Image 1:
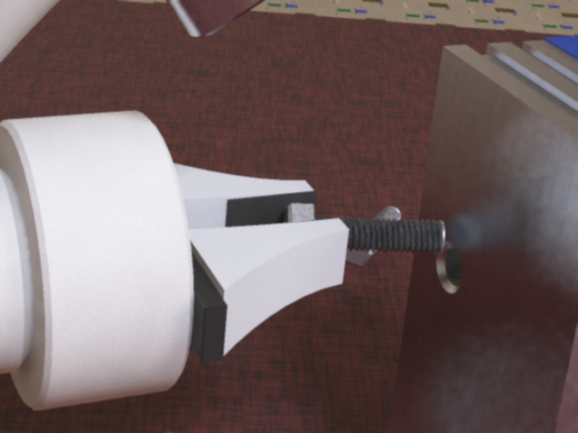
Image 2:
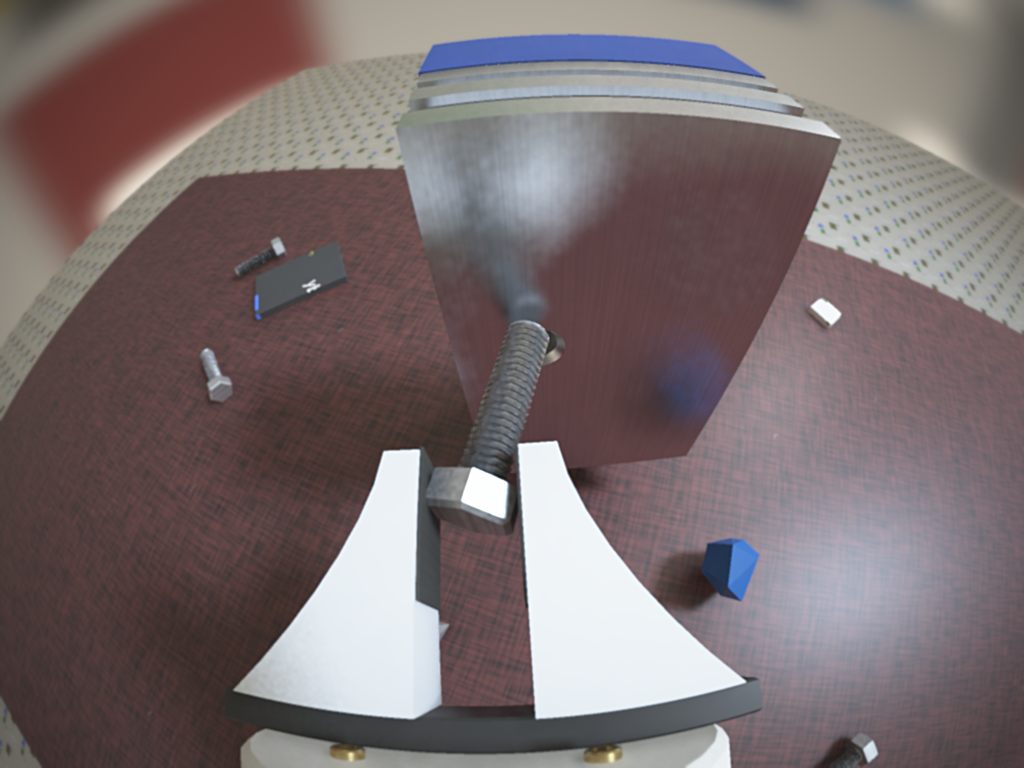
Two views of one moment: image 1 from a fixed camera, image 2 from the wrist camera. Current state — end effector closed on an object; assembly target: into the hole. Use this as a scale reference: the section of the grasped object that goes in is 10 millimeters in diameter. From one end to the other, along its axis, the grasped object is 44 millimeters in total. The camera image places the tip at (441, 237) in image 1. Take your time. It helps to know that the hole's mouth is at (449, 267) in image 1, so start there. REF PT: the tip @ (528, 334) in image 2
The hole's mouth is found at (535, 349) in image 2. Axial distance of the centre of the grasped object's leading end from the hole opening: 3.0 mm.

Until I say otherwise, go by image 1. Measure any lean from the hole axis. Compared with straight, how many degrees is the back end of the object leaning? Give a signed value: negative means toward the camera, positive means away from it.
+16°

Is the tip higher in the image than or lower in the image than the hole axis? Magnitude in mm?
9 mm higher

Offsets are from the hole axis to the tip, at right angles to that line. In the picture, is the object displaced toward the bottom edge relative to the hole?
No

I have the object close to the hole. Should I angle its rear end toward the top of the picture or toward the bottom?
Bottom

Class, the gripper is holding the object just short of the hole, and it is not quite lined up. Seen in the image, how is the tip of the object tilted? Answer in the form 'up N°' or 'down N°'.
down 9°

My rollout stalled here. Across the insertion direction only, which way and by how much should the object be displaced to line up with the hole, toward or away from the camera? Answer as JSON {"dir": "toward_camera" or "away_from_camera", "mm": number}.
{"dir": "away_from_camera", "mm": 3}
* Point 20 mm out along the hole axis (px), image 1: (386, 275)
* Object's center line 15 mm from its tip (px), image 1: (389, 235)
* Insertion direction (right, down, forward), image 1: [0.92, -0.10, 0.38]
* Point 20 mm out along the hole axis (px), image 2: (542, 419)
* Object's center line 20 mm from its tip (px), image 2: (504, 408)
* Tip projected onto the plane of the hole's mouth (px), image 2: (527, 324)
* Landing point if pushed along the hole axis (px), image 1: (450, 236)
